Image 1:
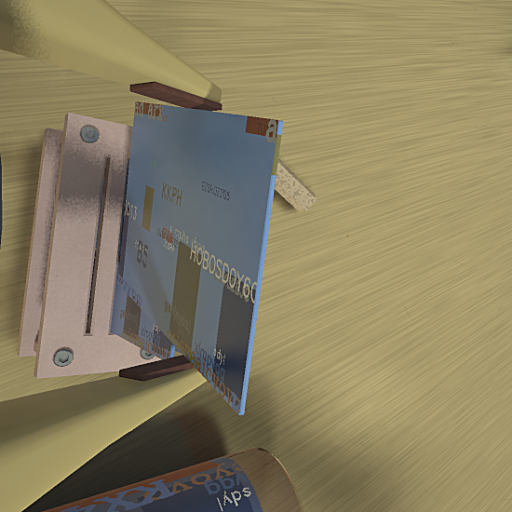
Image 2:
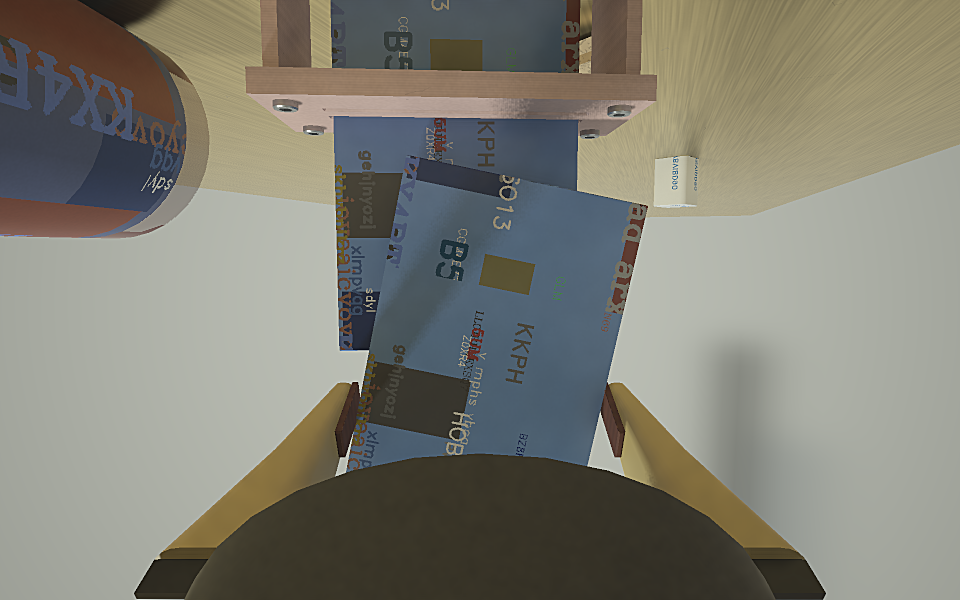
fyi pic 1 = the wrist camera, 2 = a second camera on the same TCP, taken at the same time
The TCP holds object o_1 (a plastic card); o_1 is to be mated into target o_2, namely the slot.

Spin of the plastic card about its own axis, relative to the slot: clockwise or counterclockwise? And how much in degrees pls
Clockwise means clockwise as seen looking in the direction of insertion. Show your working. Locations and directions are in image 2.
Across its tip, its midline runs from [412, 156] to [641, 204]
Matched to the slot, that would run from [412, 154] to [639, 205]
So it's rolled about 4° counterclockwise
Answer: 4 deg counterclockwise

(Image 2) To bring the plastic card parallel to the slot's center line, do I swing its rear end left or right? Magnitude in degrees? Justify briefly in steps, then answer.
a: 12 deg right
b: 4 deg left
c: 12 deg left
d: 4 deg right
Tip at [527, 180]
50 mm back along its center line: [481, 399]
If it were straight, that would be at [525, 403]
The difference has a component of 44.5 px left
At about 4.39 px/mm, that's 44.5 / 4.39 = 10.1 mm
Its rear end leans asin(10.1 / 50) = 12° that way, so its tip points right
Answer: a

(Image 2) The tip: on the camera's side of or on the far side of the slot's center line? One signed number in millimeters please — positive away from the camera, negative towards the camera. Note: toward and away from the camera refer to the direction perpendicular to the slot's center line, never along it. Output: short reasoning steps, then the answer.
Image 2: tip at [527, 180], slot at [458, 112]
Image 1: tip at [127, 194], slot at [98, 244]
Let g be the gap along the axis, d the offset away from image 2's camera, and s the offset to the right in image 2
s ≈ 14.9 mm
In image 2 it looks 14.0 mm out along the axis: 0.97 g + 0.23 d - 0.02 s = 14.0
In image 1 it looks 4.8 mm out along the axis: 0.21 g + 0.97 d - 0.14 s = 4.8
Solving: g = 13.8 mm, d = 4.1 mm
Answer: 4.1

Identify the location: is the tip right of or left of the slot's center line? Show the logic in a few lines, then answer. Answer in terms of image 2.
Tip at [527, 180], slot at [458, 112]
Gap along the axis ≈ 13.6 mm
Pushed straight in, it lands at [528, 116]
Its miss has a component of 70.0 px right
Scale that way ≈ 4.69 px/mm
Offset = 70.0 / 4.69 = 14.9 mm
Answer: right
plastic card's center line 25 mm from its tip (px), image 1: [154, 210]
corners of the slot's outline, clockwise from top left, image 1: [106, 159], [110, 160], [91, 329], [86, 330]
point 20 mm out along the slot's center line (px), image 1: [116, 246]
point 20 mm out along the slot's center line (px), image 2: [458, 208]
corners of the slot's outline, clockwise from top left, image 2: [331, 109], [581, 113], [580, 114], [332, 110]
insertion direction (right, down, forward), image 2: [0.00, -1.00, -0.10]
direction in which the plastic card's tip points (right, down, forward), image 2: [0.20, -0.97, -0.09]
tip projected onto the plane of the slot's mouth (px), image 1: [115, 196]

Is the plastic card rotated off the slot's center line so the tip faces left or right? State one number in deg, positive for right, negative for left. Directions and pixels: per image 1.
1

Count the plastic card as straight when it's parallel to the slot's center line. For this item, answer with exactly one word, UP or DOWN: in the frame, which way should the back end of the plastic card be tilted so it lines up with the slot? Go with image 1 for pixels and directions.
UP

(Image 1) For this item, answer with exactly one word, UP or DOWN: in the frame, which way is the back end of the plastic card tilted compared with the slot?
DOWN
